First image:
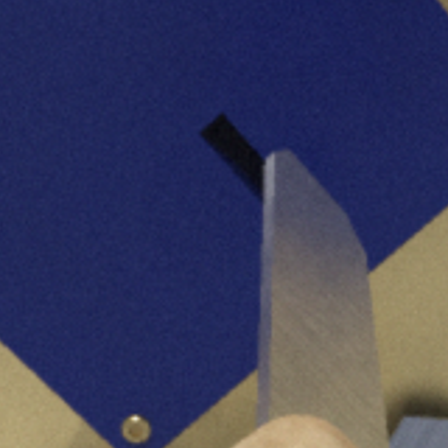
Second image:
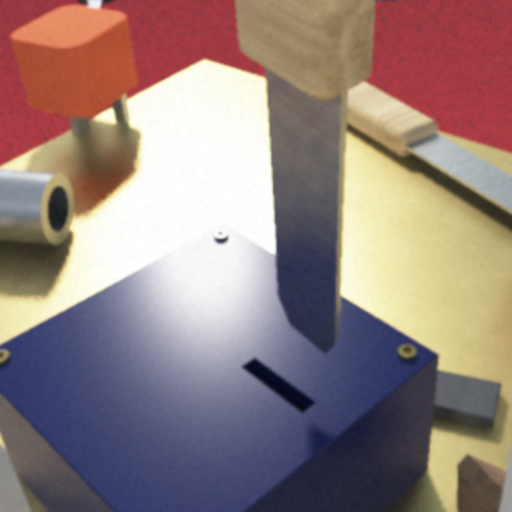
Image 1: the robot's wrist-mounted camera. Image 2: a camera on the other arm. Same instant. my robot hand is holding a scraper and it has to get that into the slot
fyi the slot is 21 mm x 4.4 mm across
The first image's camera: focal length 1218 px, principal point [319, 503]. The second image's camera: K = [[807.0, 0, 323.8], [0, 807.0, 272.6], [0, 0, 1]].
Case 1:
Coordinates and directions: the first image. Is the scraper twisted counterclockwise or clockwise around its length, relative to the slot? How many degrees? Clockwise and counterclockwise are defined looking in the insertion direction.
clockwise, 1°

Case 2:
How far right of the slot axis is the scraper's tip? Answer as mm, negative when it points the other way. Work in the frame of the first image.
7.6

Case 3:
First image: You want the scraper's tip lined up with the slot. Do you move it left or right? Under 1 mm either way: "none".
left

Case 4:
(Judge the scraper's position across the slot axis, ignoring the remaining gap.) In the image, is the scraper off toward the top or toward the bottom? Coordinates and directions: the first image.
Top

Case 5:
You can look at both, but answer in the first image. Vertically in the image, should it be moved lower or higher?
Lower

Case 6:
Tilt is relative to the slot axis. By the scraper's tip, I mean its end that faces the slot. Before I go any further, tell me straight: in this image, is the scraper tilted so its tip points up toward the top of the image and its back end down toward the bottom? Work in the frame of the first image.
Yes

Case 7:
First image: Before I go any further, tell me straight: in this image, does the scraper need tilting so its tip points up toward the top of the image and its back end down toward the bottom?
No
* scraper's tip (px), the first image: [315, 183]
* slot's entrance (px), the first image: [261, 180]
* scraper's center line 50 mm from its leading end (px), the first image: [325, 380]
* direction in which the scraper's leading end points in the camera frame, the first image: [-0.02, -0.60, 0.80]
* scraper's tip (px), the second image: [308, 338]
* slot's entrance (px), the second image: [277, 384]
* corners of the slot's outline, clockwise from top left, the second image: [240, 366], [254, 357], [316, 402], [302, 413]
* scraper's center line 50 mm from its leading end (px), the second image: [305, 168]
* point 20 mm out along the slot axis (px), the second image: [272, 319]
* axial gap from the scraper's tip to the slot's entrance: 11.9 mm
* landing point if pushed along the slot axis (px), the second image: [310, 375]
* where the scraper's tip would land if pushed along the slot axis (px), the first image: [315, 164]

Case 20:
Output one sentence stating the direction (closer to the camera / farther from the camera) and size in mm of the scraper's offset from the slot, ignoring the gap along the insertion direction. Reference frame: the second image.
The scraper is 2.1 mm farther from the camera.

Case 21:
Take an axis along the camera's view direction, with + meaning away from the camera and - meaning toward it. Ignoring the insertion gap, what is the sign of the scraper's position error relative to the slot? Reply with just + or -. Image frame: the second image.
+
